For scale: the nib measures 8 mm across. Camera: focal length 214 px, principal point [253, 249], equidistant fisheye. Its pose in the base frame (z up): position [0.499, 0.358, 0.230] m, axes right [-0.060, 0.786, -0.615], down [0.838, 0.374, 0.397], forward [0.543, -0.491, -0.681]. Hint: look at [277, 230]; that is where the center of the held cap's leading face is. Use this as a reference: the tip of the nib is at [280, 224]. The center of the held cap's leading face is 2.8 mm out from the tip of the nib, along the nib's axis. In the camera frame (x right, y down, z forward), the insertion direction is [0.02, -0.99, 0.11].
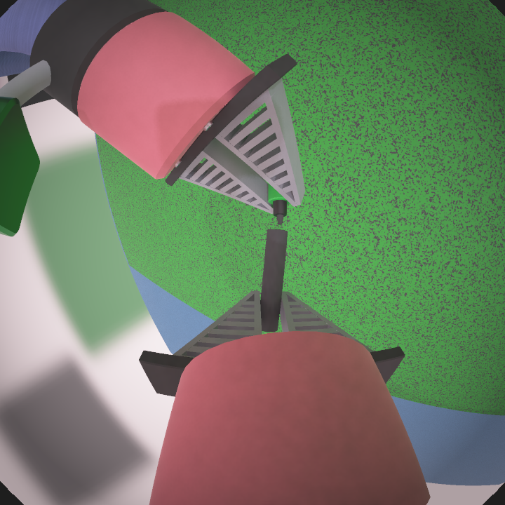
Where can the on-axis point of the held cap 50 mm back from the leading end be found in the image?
[268, 319]
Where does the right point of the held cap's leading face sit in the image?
[287, 231]
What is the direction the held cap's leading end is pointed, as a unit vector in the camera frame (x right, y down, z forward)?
[0.09, -1.00, 0.03]
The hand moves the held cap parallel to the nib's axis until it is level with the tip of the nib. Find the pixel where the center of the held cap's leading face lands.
[277, 225]
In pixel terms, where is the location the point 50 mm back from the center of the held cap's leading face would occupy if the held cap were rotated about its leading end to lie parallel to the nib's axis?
[275, 321]
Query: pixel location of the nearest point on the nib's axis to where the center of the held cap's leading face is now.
[280, 229]
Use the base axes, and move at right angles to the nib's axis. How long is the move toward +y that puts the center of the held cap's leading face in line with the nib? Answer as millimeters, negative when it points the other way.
+2.3
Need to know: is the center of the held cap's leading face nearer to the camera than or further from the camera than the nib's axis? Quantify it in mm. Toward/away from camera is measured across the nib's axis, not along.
Unclear from this view: somewhere between 0.0 mm and 10.0 mm further. A closer look or another angle would help.
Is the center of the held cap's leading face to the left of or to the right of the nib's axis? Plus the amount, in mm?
Left, 1.4 mm
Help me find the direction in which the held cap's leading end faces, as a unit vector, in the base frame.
[-0.82, -0.31, -0.47]
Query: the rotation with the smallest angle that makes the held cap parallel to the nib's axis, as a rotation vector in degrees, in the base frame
[-2, -2, 5]
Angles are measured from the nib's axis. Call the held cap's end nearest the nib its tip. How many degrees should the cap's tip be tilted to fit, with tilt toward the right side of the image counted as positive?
-5°
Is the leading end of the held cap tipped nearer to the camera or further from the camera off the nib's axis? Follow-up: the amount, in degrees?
Nearer, 4°
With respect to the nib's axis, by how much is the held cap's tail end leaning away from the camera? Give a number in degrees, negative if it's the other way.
+4
